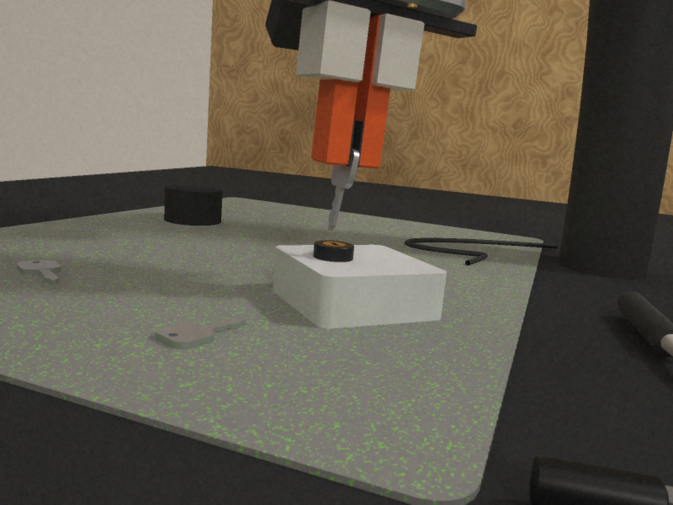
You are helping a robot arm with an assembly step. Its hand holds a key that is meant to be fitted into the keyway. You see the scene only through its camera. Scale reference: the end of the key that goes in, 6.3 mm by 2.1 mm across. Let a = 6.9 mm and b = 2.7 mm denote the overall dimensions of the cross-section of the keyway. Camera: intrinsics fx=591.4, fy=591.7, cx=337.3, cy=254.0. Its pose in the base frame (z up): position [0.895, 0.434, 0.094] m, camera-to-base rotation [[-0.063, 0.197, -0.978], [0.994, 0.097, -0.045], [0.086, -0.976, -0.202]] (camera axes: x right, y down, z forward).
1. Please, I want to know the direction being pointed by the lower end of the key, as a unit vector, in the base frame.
[0.07, -0.14, -0.99]
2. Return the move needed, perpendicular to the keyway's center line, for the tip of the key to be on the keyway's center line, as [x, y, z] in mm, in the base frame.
[-3.3, 2.6, 0.0]
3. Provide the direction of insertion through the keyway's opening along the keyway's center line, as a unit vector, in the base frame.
[0.00, 0.00, -1.00]
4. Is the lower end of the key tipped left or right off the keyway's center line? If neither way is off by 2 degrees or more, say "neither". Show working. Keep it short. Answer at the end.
Lower end at (330, 230)
30 mm back along its center line: (343, 174)
If it were straight, that would be at (335, 172)
The difference has a component of 8.4 px right
At about 1.93 px/mm, that's 8.4 / 1.93 = 4.4 mm
Its rear end leans asin(4.4 / 30) = 8° that way, so its lower end points left
Final answer: Left
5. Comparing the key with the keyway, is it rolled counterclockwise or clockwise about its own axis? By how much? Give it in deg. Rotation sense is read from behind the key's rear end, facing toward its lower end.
Can't tell exactly from this view: probably between 9 degrees clockwise and 31 degrees counterclockwise. A closer look or another angle would help.
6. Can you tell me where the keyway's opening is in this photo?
(334, 244)
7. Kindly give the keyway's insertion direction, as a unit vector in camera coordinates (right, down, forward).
[-0.09, 0.98, 0.20]
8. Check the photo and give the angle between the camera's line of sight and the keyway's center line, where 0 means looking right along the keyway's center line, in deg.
79 degrees
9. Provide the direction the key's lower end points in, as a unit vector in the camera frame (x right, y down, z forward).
[-0.23, 0.96, 0.13]
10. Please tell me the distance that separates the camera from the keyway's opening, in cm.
31.6 cm
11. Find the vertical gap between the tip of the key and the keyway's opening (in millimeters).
7.9 mm
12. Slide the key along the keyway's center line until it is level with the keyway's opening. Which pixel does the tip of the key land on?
(328, 244)
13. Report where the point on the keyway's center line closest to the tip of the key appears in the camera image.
(335, 229)
